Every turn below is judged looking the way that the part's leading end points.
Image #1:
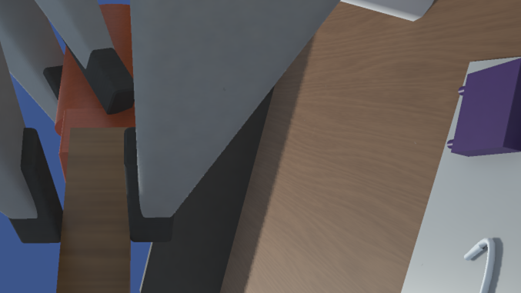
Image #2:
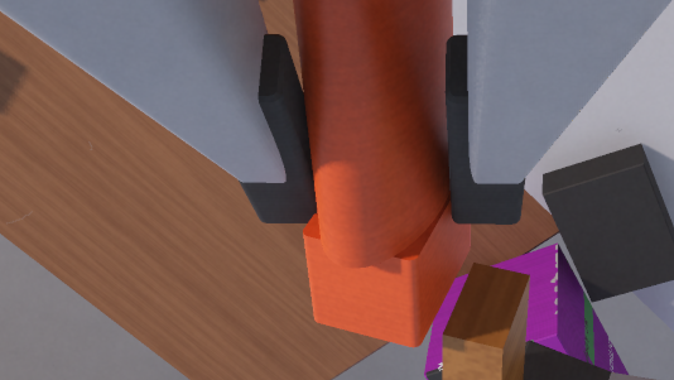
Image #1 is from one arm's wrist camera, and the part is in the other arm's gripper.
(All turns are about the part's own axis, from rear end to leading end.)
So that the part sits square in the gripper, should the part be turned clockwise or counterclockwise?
counterclockwise
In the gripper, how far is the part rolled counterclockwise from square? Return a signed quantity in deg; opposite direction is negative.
-19
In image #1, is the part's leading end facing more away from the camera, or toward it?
toward
